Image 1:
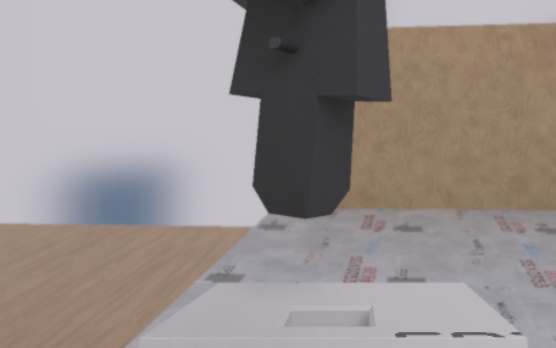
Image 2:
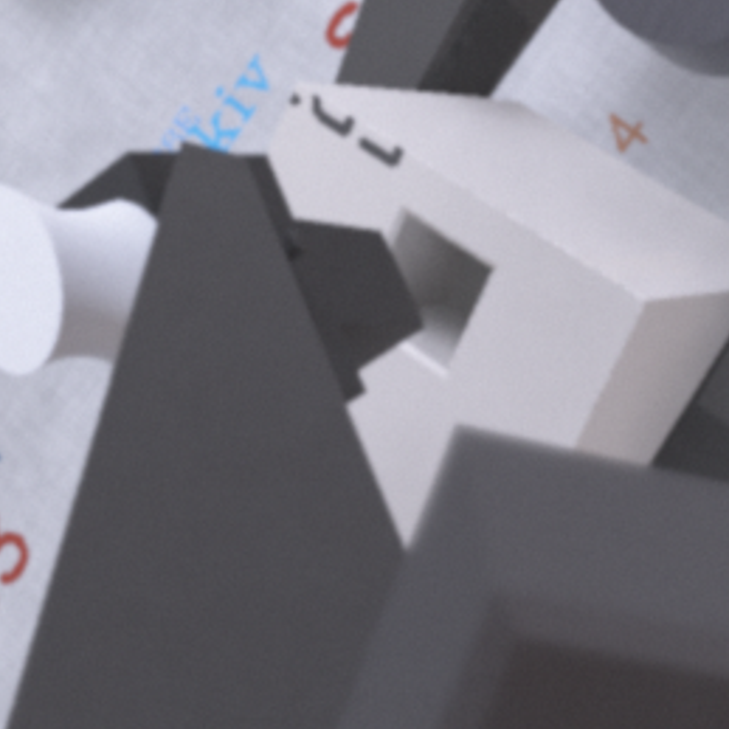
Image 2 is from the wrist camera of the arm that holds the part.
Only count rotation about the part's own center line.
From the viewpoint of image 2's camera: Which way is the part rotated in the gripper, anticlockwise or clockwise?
clockwise
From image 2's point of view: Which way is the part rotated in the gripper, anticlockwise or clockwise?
clockwise
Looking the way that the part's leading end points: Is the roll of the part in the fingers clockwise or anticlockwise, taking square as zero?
clockwise
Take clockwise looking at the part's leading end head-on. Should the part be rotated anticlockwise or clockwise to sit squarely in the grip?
clockwise
